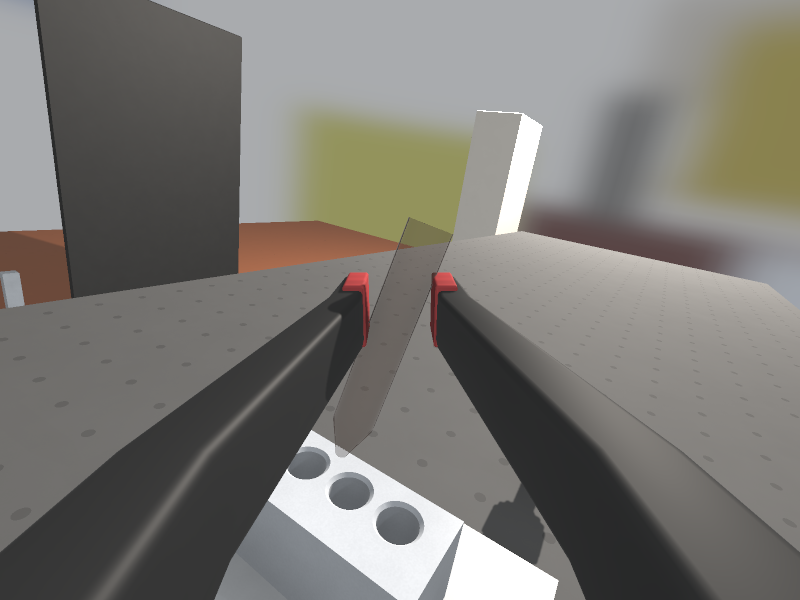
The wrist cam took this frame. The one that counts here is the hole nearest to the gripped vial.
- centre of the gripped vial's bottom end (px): (340, 454)
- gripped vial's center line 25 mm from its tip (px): (365, 392)
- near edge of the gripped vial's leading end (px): (340, 457)
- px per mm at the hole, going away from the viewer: 2.1
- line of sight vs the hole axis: 45 deg
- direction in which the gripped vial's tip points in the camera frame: [-0.36, 0.91, 0.20]
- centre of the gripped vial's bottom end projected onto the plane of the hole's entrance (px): (335, 500)

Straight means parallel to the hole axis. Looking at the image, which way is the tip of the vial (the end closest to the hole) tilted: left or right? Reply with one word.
left

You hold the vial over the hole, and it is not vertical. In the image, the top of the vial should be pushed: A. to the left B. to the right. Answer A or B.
A

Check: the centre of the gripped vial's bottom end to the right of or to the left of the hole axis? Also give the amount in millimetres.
5.0 mm left

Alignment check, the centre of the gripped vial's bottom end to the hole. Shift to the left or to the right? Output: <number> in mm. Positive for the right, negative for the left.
5.0

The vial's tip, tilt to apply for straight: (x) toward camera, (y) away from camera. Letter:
y

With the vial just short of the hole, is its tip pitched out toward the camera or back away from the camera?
Out toward the camera

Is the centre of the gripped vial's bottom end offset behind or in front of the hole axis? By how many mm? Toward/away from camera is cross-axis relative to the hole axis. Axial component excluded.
5.6 mm in front

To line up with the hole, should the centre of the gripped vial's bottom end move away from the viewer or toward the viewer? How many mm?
5.6 mm away
